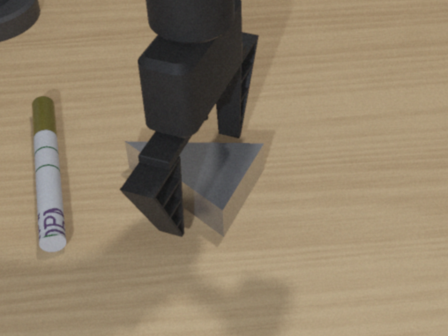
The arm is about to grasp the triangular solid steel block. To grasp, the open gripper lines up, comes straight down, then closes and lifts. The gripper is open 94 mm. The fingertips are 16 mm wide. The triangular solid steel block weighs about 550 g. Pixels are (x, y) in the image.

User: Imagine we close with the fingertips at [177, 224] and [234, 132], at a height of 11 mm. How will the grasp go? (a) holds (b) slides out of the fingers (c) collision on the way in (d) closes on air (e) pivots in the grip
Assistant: a
